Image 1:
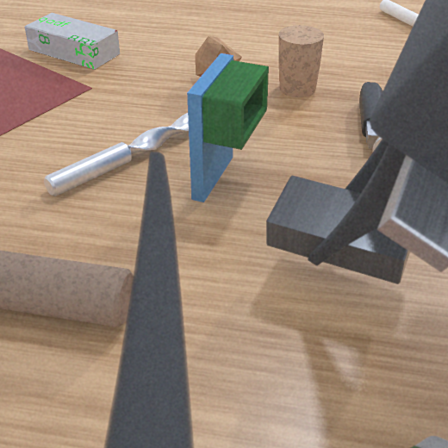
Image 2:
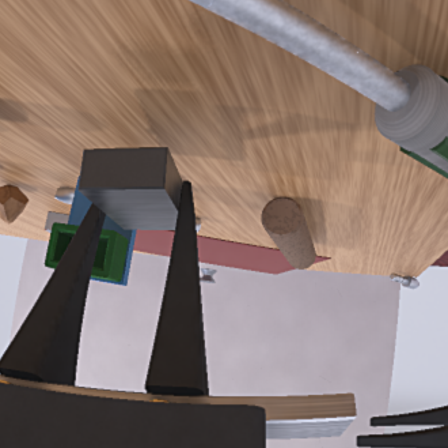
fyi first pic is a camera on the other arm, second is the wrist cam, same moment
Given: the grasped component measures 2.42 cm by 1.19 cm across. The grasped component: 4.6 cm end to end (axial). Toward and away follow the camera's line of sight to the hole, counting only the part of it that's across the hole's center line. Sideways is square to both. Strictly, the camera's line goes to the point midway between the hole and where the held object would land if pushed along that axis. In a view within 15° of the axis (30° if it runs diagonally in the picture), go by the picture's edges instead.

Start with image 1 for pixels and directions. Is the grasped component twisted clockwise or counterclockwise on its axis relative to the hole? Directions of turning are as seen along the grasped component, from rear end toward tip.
Counterclockwise

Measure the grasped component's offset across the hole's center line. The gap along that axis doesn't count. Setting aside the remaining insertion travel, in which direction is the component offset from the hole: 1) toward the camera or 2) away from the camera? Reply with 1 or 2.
1

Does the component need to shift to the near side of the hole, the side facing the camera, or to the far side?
far

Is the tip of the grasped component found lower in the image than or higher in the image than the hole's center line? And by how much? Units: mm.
Lower, 35 mm

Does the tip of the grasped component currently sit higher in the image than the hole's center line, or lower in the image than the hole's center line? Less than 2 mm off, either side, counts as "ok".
Lower

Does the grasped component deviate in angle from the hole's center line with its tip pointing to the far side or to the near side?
Far side

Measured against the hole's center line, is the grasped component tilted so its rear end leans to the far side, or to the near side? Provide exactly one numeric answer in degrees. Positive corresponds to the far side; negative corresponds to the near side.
-2.7
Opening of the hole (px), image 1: [255, 107]
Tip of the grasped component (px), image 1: [278, 209]
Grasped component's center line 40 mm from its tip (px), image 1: [391, 240]
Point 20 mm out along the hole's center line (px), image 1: [305, 116]
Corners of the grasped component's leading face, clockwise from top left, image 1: [290, 176], [289, 198], [266, 242], [266, 221]
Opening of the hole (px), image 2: [79, 249]
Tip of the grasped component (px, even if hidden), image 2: [157, 214]
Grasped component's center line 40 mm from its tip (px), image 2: [127, 176]
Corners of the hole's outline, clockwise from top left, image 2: [58, 230], [107, 238], [102, 268], [52, 259]
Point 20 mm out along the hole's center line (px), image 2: [57, 239]
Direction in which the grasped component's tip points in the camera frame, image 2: [0.00, 0.29, 0.96]
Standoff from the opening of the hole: 22 mm
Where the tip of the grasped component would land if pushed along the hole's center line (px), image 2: [171, 228]
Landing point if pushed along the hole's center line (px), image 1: [218, 196]

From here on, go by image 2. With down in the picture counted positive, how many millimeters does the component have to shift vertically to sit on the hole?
28 mm

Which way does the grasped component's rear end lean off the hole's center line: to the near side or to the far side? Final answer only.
Near side

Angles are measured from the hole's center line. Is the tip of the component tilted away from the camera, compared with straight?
Yes
